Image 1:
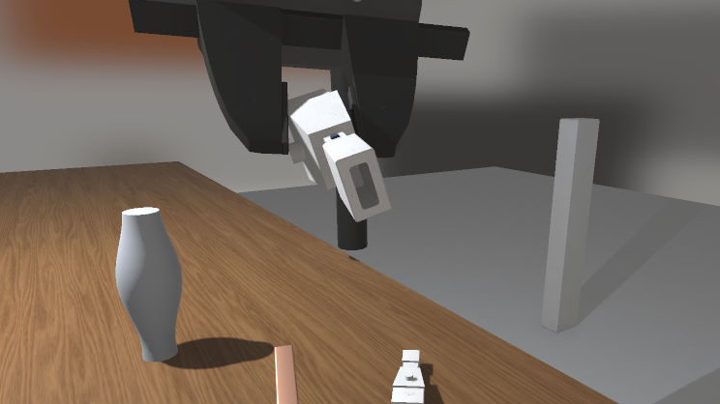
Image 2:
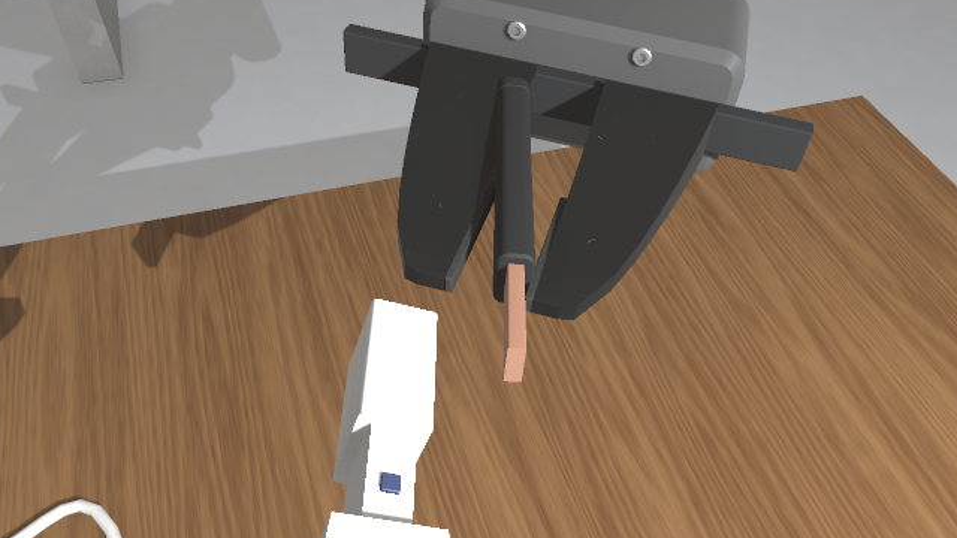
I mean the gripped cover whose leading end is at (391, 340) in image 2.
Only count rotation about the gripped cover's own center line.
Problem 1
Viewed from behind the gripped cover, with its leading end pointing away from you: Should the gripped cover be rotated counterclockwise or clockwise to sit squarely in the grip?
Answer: Counterclockwise

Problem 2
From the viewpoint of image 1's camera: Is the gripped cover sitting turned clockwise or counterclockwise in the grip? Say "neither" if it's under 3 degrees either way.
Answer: Counterclockwise
